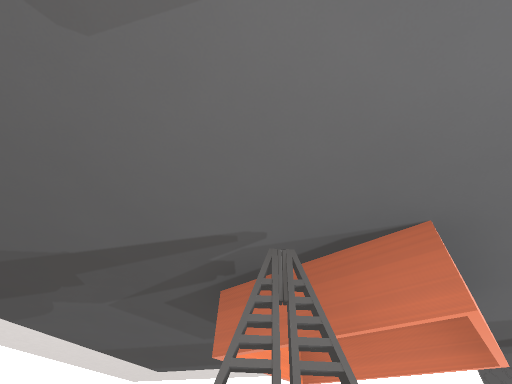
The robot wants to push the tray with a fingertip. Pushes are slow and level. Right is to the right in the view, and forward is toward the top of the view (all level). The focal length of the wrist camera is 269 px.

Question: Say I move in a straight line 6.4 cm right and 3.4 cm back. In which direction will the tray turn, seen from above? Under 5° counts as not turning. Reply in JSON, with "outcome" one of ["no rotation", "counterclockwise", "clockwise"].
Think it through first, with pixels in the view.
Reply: The push goes from [281, 251] to [394, 288].
In the view, it goes mostly right.
The center of mass is at [347, 314].
The push's line passes above the center of mass.
Pushing right, above the center of mass, turns it clockwise.
Answer: {"outcome": "clockwise"}

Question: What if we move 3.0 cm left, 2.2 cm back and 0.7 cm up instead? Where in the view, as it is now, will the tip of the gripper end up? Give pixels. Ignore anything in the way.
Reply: [220, 284]
